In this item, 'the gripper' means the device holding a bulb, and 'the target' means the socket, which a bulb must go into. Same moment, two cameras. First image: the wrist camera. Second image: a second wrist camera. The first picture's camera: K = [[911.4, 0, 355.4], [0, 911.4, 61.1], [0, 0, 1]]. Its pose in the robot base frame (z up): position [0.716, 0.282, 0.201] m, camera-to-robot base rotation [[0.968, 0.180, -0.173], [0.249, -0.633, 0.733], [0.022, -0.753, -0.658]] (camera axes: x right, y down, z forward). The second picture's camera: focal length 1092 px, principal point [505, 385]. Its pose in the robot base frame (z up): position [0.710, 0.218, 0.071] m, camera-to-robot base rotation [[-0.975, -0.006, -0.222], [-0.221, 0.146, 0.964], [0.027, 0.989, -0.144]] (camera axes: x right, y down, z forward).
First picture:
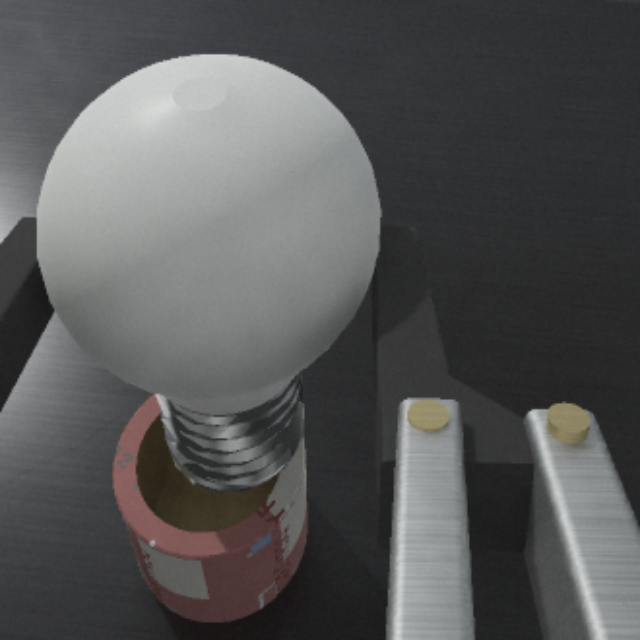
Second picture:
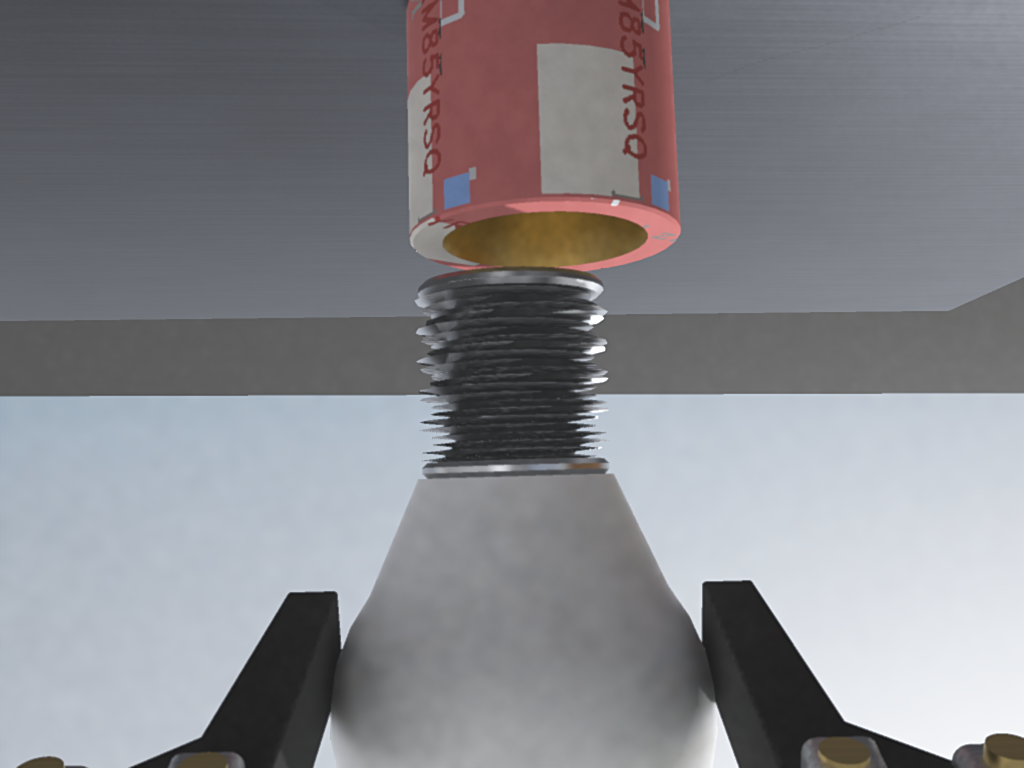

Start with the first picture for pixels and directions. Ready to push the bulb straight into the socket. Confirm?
Not yet. Tilt the bulb's tail end 3° towards the camera, pivoting on its leading end. Move the bulb 5 mm left and 2 mm towards the camera. Then guide it straight in.
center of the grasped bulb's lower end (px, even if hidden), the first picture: [235, 428]
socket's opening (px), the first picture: [210, 456]
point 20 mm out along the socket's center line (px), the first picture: [200, 402]
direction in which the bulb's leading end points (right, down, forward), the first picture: [-0.02, 0.79, 0.61]
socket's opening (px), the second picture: [544, 242]
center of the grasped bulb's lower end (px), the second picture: [510, 283]
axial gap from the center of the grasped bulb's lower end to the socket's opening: 5 mm
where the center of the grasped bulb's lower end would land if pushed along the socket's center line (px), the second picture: [509, 249]
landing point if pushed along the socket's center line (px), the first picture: [237, 440]

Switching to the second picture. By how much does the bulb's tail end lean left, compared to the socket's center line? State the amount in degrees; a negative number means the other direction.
0

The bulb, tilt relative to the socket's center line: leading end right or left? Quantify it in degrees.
0°
